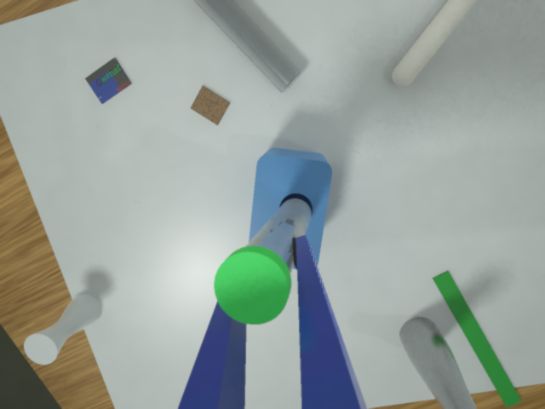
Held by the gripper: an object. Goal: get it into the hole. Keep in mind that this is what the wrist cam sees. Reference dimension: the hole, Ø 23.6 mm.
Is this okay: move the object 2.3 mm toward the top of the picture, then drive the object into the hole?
Not yet. Swing the object's rear end 6° to the right and 3° toward the bottom of the picture, pivoting on its tip. Then make that move, and guide it straight in.
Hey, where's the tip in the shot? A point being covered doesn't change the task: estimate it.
[295, 214]
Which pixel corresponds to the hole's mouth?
[295, 209]
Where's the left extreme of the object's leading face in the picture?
[281, 213]
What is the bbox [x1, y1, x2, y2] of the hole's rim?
[279, 193, 312, 225]
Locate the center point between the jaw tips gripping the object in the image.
[271, 248]
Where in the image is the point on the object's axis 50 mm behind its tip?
[284, 232]
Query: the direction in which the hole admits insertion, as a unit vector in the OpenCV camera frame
[0.08, -0.23, 0.97]
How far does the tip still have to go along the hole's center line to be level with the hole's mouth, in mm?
Hard to tell from nearly end-on: roughly 0 to 16 mm. A side view would settle it.
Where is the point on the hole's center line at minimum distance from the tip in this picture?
[295, 211]
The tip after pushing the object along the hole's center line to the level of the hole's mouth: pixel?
[295, 212]
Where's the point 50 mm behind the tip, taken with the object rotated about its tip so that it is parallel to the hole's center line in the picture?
[294, 237]
